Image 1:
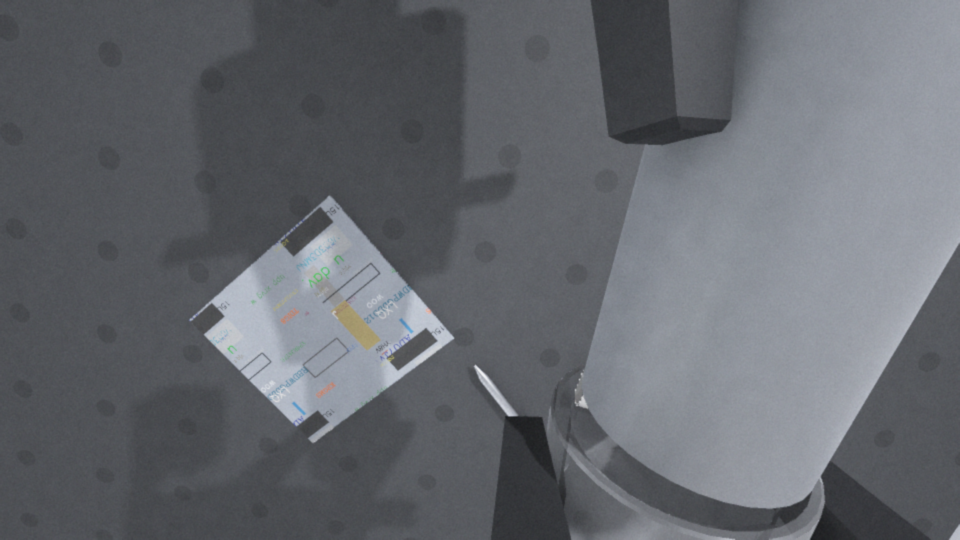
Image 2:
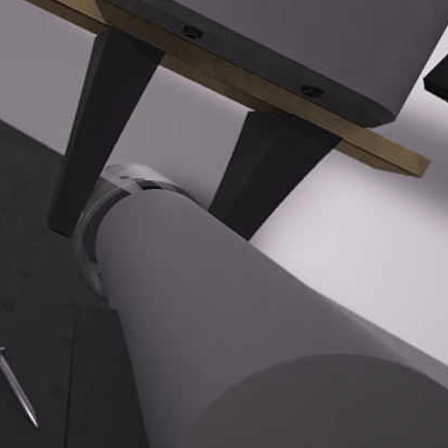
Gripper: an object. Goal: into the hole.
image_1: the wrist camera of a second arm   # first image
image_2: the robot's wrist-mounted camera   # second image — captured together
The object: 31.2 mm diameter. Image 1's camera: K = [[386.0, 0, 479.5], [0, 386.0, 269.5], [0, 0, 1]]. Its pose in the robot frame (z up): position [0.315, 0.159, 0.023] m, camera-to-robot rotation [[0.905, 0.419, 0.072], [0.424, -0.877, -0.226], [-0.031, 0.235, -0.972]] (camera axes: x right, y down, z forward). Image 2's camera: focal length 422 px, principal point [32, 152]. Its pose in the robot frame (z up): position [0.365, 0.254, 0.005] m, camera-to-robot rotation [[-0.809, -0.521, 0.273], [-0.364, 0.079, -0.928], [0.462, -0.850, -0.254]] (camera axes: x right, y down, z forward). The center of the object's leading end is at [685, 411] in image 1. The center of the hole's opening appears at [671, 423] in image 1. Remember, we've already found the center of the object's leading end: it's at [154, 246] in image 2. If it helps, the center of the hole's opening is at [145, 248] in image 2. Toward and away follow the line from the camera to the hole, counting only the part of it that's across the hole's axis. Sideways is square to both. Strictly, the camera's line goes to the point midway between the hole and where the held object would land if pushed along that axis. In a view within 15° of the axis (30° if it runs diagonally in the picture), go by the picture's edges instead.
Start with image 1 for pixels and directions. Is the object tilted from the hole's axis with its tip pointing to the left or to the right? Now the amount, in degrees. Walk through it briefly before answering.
Tip at [685, 411]
50 mm back along its center line: [836, 32]
If it were straight, that would be at [796, 29]
The difference has a component of 43.3 px to the right
At about 12.09 px/mm, that's 43.3 / 12.09 = 3.6 mm
Its rear end leans asin(3.6 / 50) = 4° that way, so its tip points to the left
=> Left, 4°
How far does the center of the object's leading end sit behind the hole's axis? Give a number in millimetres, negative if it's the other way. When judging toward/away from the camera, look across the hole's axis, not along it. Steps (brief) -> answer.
Image 1: tip at [685, 411], hole at [671, 423]
Image 2: tip at [154, 246], hole at [145, 248]
Let g be the gap along the axis, d the offset away from image 1's camera, and s the offset to the right in image 1
s ≈ 1.5 mm
In image 1 it looks 2.4 mm out along the axis: 0.81 g + 0.59 d - 0.01 s = 2.4
In image 2 it looks 2.1 mm across the axis (right is positive): -0.99 d + 0.11 s = 2.1
Solving: g = 4.4 mm, d = -2.0 mm
=> -2.0
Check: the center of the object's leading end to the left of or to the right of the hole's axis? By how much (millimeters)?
Right, 1.5 mm
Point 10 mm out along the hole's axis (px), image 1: [685, 370]
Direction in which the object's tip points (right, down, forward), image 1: [-0.13, 0.93, 0.35]
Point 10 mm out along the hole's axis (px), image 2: [157, 263]
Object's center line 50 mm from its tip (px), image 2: [235, 365]
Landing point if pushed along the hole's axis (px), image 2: [149, 240]
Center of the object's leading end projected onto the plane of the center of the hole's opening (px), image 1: [679, 434]
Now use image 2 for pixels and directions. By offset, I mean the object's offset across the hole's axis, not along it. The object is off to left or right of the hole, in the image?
Right
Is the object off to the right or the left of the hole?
It's off to the right.
